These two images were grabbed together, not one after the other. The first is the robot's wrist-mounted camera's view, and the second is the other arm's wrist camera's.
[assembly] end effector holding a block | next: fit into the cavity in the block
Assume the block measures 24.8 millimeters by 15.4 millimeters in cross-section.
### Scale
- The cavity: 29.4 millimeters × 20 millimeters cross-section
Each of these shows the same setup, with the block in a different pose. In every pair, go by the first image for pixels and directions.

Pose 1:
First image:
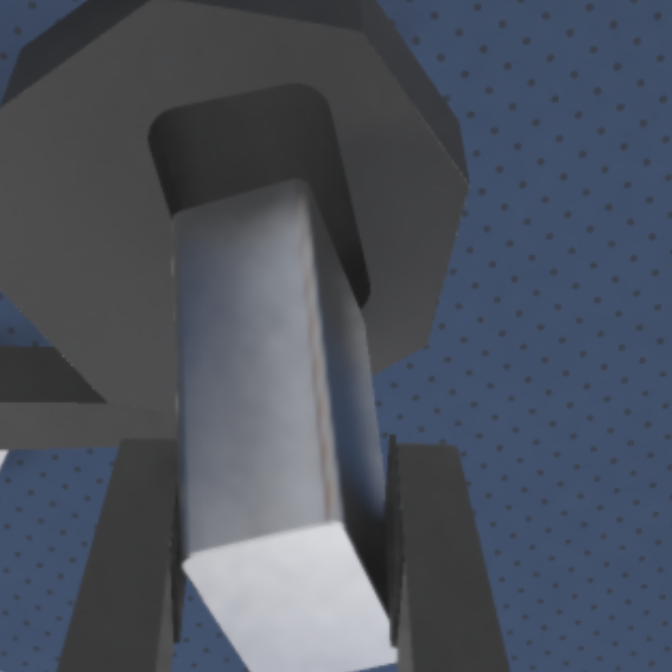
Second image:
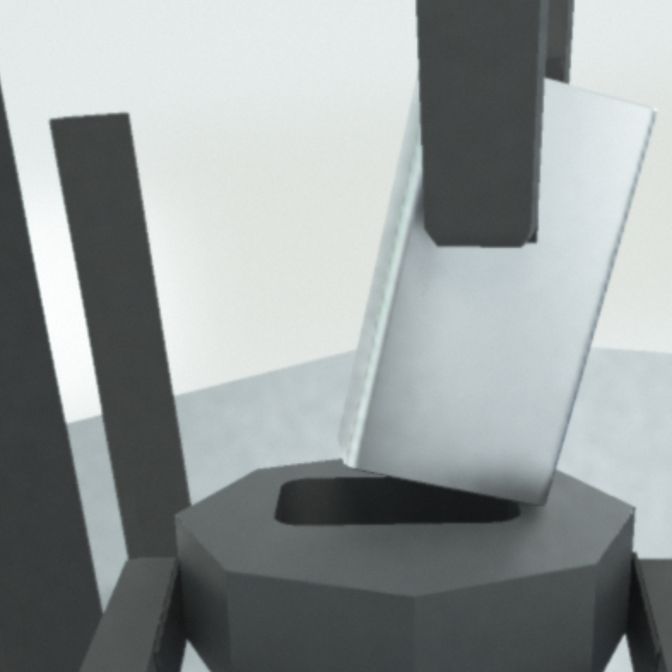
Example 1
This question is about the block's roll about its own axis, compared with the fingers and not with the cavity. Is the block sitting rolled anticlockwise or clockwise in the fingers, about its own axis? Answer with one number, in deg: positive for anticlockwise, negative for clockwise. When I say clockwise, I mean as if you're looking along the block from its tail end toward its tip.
18
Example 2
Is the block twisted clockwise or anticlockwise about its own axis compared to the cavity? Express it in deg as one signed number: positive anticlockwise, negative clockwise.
5
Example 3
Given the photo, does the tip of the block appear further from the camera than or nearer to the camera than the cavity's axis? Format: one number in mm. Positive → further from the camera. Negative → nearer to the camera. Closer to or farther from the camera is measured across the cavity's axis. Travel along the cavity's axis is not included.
5.1
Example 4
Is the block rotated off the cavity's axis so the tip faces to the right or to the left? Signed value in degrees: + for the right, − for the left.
-5
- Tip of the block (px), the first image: (272, 273)
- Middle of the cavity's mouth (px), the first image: (263, 217)
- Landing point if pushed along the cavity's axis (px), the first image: (272, 257)
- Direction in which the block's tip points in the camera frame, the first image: [-0.07, -0.79, 0.62]

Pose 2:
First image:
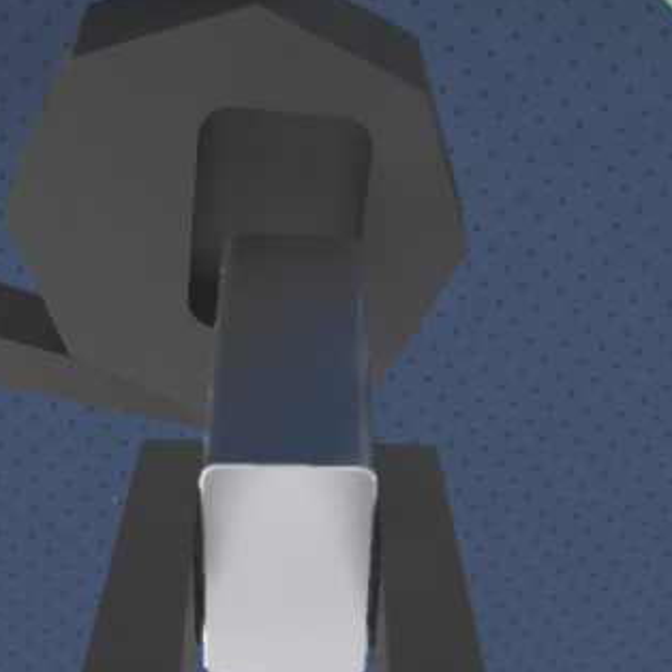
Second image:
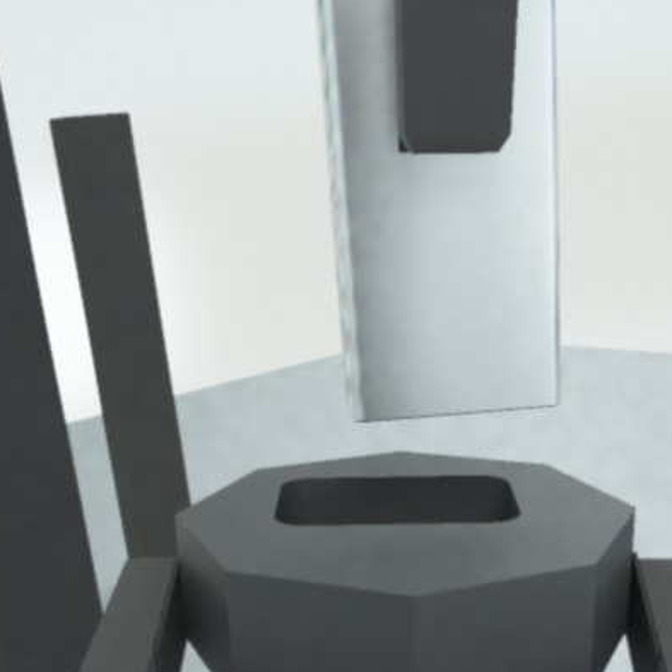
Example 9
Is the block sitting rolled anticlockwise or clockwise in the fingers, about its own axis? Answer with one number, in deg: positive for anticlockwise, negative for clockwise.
0
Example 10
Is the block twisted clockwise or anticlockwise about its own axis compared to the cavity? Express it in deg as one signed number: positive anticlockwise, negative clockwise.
5
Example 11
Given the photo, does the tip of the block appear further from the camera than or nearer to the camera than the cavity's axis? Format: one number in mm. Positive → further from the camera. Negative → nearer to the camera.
6.9
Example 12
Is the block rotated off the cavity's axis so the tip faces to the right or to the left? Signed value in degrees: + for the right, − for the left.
0
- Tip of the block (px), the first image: (291, 331)
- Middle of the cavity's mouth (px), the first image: (277, 228)
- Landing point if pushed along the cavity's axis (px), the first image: (292, 278)
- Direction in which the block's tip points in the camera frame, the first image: [0.00, -0.58, 0.81]

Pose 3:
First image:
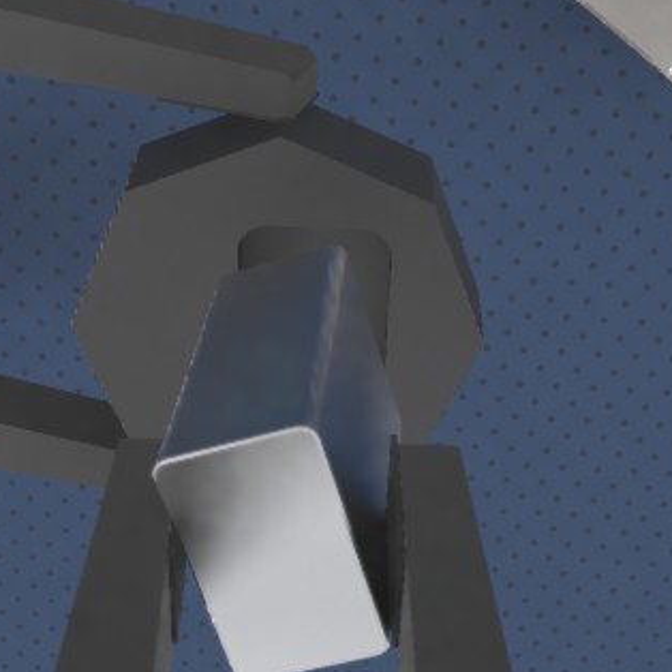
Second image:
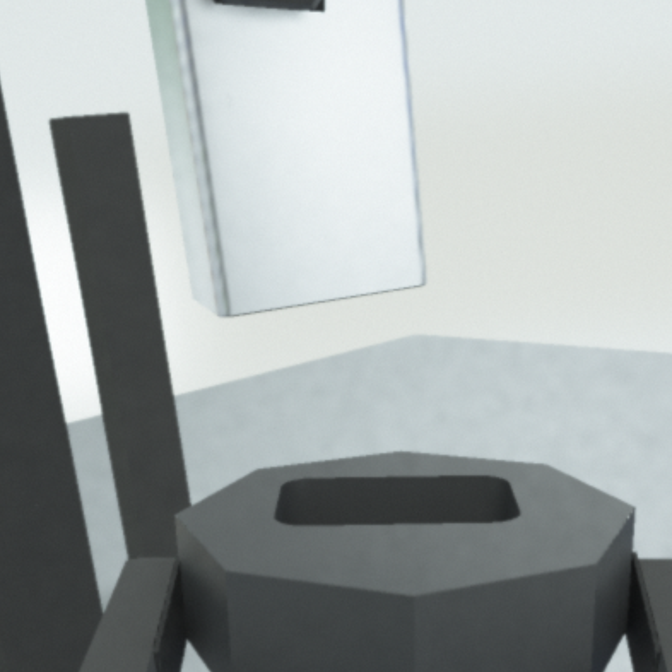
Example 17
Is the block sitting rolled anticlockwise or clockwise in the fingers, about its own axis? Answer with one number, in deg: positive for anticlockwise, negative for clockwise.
19
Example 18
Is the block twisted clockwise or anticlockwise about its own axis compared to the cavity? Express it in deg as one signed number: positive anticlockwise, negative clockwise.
19
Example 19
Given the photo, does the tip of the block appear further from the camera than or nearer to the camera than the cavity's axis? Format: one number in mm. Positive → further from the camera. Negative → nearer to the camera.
-9.9
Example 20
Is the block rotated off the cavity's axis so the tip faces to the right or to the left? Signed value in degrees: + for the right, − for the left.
3
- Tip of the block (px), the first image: (311, 356)
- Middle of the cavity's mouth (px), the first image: (312, 329)
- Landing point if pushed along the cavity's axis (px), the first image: (319, 262)
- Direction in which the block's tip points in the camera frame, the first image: [0.08, -0.49, 0.87]
